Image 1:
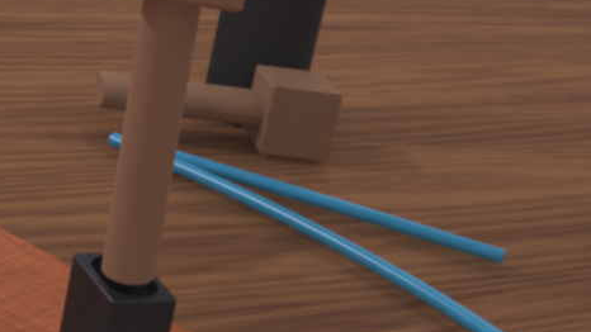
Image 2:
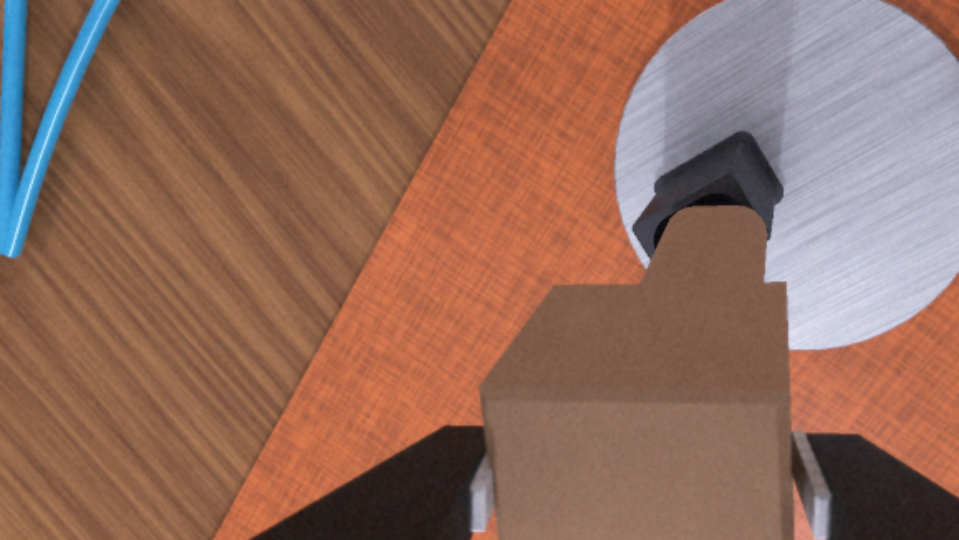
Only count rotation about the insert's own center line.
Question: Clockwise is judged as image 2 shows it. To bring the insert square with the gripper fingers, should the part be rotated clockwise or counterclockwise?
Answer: clockwise
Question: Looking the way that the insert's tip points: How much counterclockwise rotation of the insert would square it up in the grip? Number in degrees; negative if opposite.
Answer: -5
